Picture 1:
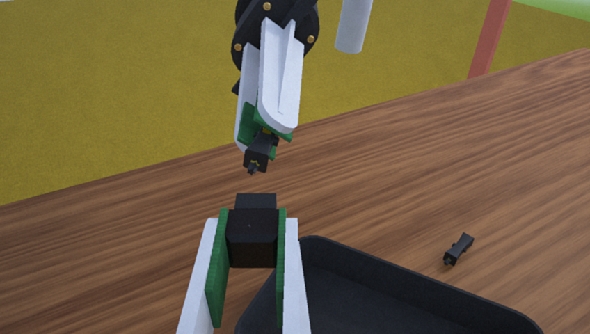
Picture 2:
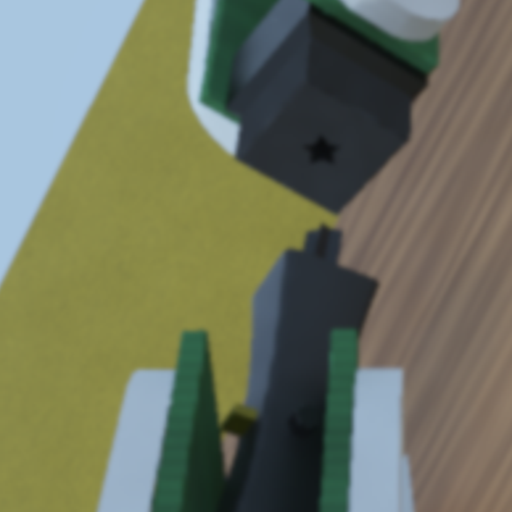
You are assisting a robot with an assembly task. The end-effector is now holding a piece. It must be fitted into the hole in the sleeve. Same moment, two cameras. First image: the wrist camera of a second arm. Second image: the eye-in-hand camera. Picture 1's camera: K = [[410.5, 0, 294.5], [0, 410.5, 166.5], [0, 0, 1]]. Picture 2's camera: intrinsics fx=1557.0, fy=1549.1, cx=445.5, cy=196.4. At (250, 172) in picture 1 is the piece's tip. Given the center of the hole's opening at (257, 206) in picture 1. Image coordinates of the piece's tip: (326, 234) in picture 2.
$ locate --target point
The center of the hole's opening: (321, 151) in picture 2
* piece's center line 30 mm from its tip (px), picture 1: (268, 133)
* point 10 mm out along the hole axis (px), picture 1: (259, 188)
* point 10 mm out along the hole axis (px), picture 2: (317, 206)
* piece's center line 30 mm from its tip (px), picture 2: (277, 483)
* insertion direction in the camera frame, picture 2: [-0.01, -0.64, 0.77]
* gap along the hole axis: 19.3 mm
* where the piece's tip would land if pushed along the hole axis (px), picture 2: (334, 123)
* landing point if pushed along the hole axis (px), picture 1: (246, 204)
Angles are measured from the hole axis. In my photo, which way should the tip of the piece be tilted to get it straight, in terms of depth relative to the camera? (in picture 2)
Away from the camera
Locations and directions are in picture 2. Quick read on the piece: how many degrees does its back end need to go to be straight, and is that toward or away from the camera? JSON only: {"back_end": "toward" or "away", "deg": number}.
{"back_end": "toward", "deg": 10}
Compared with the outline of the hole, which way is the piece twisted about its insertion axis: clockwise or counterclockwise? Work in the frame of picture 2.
It's twisted counterclockwise.
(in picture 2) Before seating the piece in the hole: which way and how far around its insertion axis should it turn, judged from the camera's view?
clockwise 11°
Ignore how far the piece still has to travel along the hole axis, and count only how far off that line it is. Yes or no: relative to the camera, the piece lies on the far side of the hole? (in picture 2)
No
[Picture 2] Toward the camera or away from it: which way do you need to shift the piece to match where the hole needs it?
Away
